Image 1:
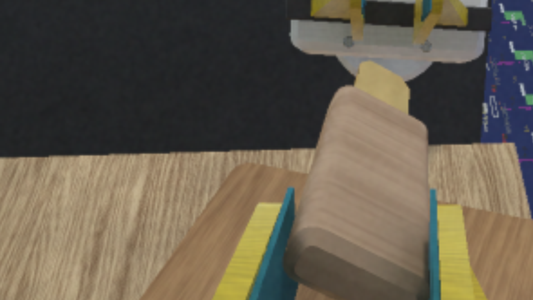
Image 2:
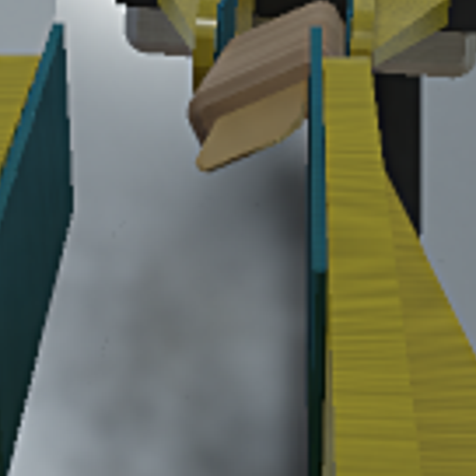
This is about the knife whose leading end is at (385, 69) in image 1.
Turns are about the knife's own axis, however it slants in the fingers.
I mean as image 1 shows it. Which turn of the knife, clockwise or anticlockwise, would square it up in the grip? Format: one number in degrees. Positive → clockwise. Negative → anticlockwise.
-28

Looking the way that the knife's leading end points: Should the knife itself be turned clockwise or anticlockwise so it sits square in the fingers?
anticlockwise

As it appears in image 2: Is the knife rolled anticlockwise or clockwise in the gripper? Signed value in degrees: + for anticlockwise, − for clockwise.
28

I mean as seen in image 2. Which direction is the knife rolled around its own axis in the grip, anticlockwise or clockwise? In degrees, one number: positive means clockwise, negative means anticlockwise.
-28

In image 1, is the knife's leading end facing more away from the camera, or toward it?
away
